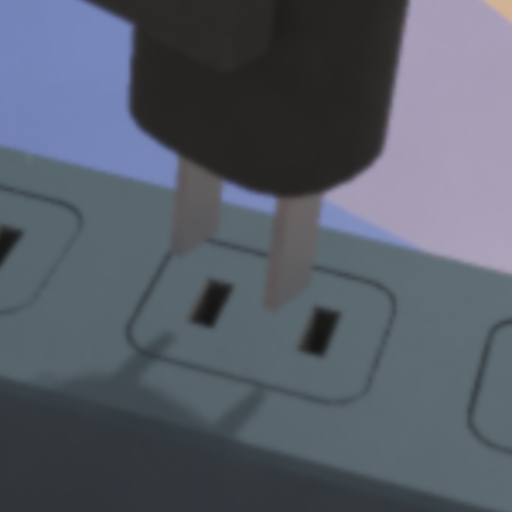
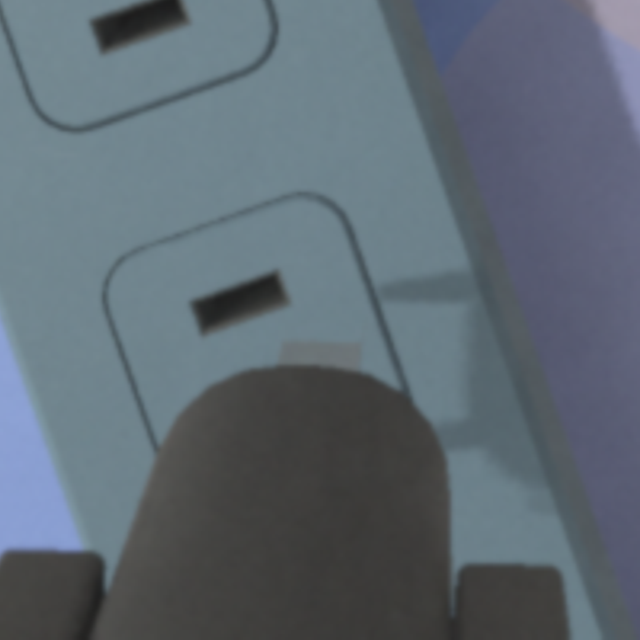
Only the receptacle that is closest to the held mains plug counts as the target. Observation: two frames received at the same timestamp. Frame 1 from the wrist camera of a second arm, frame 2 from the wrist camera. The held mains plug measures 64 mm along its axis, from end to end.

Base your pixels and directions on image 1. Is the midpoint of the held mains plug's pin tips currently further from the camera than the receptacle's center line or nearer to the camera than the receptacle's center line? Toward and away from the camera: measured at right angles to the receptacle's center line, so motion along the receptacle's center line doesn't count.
Nearer

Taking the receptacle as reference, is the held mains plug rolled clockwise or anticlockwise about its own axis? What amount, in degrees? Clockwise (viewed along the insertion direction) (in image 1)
22° clockwise

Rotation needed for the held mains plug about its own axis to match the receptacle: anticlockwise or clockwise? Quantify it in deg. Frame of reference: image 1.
22° anticlockwise

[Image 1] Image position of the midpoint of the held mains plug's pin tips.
(239, 271)

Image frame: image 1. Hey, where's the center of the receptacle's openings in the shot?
(264, 316)

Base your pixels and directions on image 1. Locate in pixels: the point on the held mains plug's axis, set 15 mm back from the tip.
(252, 156)

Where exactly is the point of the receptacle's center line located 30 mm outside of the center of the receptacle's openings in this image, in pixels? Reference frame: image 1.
(293, 92)

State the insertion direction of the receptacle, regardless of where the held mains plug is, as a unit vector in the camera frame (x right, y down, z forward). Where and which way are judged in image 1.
[-0.12, 0.83, 0.54]

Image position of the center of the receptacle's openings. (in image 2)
(265, 372)

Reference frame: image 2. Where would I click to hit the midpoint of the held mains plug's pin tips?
(318, 428)

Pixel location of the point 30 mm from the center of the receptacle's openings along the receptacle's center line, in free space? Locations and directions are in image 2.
(221, 550)

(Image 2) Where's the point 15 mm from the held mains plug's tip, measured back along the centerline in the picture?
(303, 519)

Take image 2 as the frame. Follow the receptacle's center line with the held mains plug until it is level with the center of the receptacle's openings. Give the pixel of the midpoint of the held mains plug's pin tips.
(325, 380)

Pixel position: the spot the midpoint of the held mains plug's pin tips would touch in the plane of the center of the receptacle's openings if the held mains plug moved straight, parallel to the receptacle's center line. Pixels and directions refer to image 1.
(231, 337)

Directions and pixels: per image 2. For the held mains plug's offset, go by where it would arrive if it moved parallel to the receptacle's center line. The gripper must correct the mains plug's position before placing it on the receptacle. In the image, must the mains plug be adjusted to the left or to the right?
To the left

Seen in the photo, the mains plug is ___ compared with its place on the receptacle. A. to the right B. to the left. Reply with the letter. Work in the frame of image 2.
A
